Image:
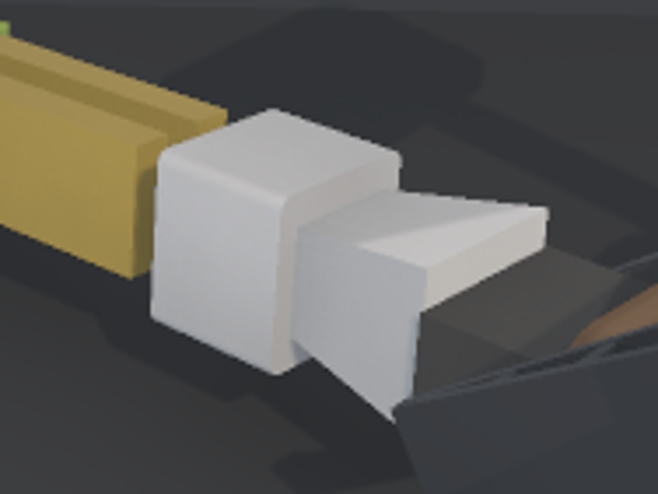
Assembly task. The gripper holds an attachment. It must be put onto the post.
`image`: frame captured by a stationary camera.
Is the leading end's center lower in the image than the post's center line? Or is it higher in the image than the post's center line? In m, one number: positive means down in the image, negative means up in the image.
0.0009
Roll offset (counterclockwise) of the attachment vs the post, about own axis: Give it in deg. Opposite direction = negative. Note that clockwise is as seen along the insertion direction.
0
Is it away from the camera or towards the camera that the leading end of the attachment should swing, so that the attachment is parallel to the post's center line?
Towards
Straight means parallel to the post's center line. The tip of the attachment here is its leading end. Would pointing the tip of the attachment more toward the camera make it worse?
No
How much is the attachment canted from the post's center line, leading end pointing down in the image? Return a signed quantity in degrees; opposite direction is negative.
-1
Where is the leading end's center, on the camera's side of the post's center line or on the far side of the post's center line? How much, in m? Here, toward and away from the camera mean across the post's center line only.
0.0016 m to the camera's side
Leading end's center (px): (214, 212)
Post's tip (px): (179, 193)
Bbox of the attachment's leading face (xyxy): [148, 105, 278, 323]
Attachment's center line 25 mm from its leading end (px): (341, 263)
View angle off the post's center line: 56°
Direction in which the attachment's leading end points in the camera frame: [-0.71, -0.26, 0.66]
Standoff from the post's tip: 0.0087 m
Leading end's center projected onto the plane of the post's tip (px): (172, 196)
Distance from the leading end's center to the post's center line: 0.0019 m
